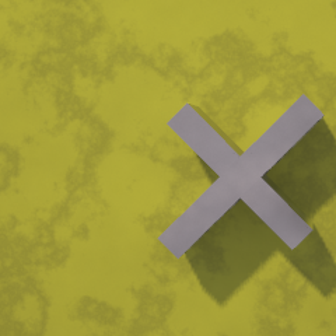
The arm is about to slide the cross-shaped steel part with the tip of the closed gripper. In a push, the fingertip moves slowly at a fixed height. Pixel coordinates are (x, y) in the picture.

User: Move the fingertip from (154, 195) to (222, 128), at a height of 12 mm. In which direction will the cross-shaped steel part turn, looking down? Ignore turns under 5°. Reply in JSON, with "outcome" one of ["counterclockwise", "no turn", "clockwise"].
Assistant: {"outcome": "clockwise"}
